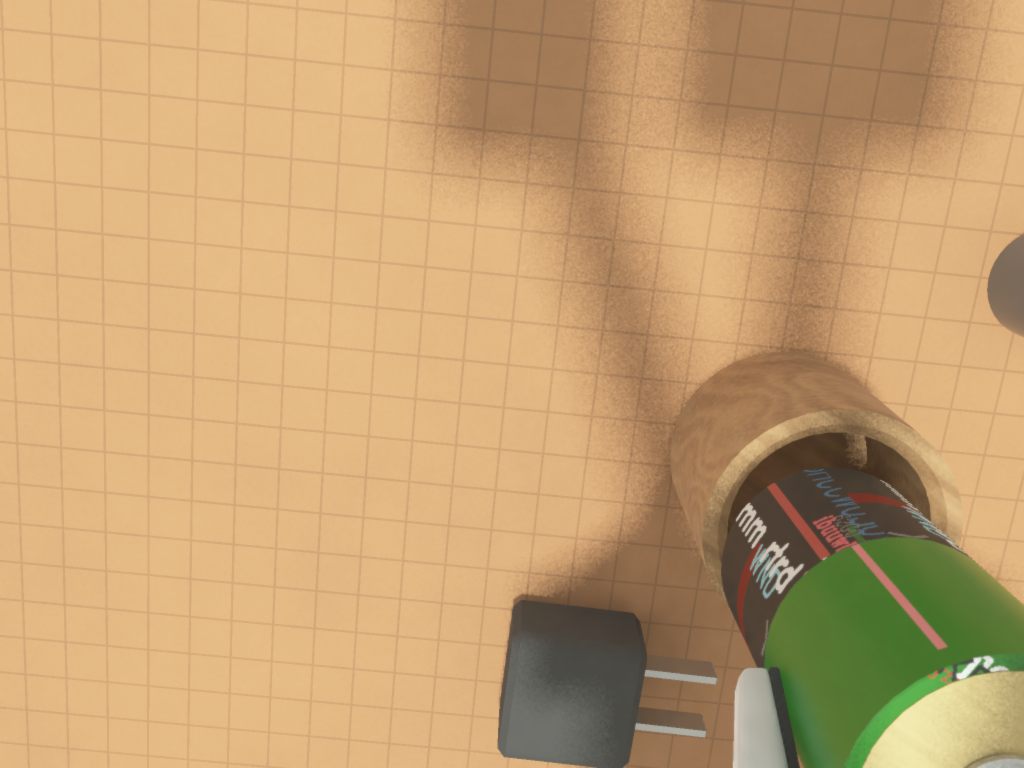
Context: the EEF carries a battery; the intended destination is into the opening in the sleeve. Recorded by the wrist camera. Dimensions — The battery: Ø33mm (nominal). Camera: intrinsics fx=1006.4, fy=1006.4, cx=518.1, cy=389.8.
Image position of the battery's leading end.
(822, 564)

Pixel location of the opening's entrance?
(832, 533)

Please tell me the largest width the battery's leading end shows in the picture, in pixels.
207 px

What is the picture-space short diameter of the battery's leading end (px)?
187 px

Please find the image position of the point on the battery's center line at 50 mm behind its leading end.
(953, 741)

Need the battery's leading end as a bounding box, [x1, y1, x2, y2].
[720, 466, 925, 657]

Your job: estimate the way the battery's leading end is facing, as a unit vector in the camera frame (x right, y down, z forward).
[0.00, -0.23, 0.97]

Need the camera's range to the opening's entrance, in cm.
17.9 cm

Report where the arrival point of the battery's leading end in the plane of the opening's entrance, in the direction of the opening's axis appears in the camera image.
(809, 543)

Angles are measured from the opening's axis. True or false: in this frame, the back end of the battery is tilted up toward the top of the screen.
True

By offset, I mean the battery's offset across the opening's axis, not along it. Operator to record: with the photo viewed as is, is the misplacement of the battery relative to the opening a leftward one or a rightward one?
Leftward

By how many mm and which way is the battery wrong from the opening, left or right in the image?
3.7 mm left

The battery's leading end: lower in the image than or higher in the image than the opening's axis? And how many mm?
lower, 1.8 mm

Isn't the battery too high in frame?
No

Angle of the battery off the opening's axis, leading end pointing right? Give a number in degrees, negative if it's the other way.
-0.5

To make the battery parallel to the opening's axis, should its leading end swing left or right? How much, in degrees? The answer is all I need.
right, 0.5°
